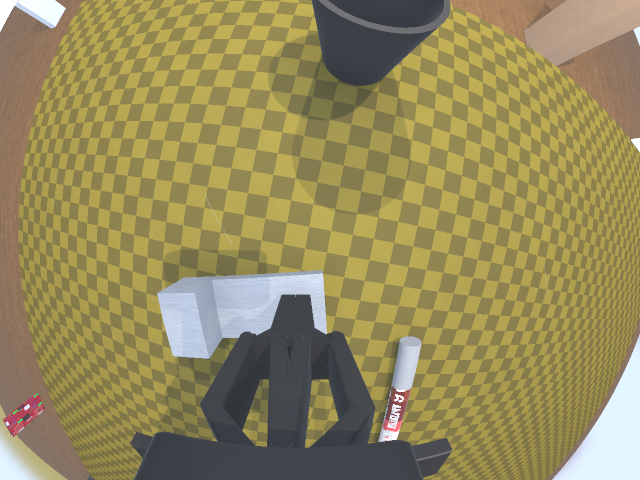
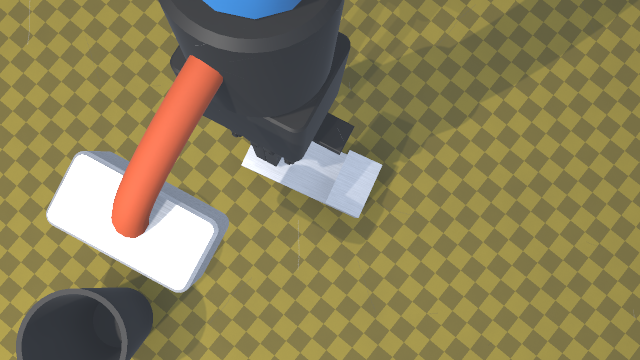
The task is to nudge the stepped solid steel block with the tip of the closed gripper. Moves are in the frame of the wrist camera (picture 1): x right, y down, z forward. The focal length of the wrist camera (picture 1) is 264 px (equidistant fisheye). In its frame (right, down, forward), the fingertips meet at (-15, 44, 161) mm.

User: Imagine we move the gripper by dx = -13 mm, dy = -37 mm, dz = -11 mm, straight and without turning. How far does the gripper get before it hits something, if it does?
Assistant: All the way

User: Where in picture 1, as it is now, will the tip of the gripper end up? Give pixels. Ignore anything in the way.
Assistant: (272, 251)

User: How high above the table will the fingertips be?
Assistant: 20 mm

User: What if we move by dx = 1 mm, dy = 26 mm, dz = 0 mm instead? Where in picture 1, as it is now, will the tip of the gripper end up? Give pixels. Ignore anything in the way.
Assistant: (299, 348)

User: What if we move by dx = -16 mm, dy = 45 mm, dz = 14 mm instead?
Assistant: (277, 363)
